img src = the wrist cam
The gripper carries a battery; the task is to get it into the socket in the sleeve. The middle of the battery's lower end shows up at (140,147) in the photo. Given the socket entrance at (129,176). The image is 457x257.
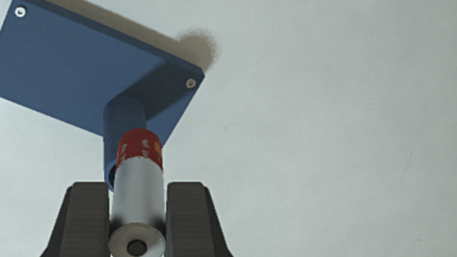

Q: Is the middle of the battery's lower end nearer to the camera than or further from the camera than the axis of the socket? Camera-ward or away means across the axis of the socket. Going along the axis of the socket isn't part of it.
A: Nearer
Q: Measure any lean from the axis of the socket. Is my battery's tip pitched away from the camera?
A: Yes.
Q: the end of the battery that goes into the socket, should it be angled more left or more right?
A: left
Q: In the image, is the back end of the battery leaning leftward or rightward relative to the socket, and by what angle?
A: Leftward, 4°
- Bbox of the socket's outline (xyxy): [108, 159, 150, 193]
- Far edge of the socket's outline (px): (131,193)
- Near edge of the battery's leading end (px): (138,127)
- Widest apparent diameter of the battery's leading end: 43 px
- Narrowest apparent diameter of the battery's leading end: 38 px
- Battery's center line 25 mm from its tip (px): (138,189)
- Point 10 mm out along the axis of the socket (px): (130,192)
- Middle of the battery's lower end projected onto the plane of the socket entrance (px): (135,114)
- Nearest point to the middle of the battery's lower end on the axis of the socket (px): (132,212)
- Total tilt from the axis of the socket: 6 deg
